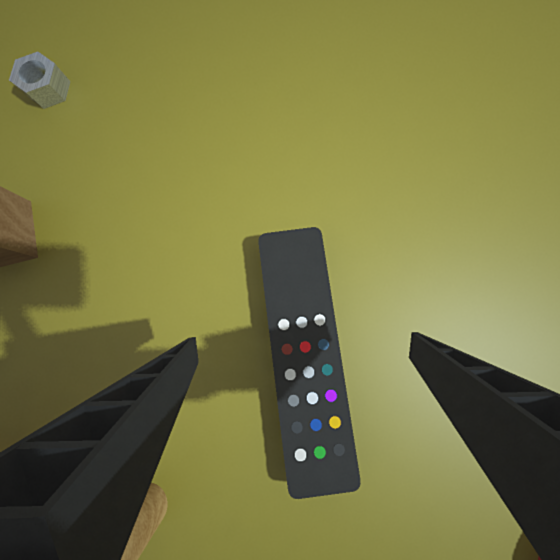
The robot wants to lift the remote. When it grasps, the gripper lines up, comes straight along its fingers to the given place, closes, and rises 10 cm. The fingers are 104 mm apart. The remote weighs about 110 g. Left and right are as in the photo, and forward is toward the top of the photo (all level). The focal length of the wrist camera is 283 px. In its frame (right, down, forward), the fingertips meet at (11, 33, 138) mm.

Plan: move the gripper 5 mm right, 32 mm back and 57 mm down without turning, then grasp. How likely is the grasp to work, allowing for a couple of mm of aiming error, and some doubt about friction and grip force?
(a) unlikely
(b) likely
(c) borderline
b

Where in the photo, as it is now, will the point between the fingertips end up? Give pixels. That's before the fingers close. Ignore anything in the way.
(305, 390)

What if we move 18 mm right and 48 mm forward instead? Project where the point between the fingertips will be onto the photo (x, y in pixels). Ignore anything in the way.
(337, 252)

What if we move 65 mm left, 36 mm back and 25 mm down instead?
(185, 409)
